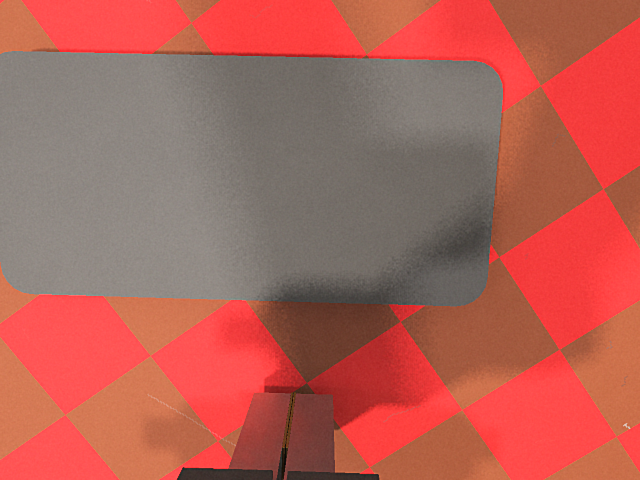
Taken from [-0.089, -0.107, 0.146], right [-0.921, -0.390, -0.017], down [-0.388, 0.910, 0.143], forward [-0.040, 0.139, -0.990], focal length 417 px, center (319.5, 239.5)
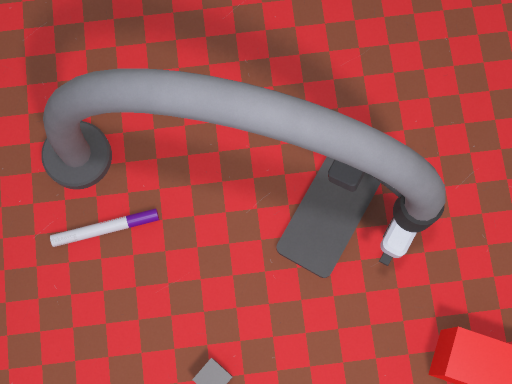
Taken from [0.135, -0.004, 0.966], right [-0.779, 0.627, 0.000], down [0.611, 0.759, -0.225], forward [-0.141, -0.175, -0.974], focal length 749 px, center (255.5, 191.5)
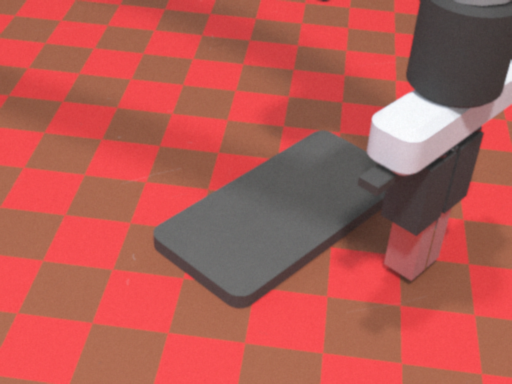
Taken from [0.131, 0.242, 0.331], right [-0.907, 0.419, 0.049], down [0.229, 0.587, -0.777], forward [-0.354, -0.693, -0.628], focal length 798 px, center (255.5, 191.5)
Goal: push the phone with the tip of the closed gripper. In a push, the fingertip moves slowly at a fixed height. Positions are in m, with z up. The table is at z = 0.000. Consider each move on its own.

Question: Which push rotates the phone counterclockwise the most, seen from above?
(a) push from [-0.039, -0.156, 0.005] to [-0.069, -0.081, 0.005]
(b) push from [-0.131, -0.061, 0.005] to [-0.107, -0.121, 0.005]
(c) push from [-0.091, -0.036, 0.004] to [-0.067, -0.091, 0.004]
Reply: (b)

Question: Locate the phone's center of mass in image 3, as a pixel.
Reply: [286, 208]

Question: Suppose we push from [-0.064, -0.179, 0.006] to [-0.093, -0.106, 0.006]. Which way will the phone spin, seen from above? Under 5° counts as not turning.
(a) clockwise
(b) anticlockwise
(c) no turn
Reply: a

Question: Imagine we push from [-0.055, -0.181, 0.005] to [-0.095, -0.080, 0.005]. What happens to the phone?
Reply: It slides, and turns clockwise by about 30° (seen from above).

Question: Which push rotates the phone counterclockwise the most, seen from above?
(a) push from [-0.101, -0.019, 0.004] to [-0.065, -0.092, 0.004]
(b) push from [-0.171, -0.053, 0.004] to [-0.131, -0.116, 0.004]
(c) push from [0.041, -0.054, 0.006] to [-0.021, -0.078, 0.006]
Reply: (b)

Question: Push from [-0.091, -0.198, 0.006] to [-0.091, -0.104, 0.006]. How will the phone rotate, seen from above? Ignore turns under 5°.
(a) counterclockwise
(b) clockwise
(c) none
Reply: b

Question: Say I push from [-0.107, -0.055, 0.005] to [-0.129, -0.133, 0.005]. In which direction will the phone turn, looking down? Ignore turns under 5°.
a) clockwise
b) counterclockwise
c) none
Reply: b
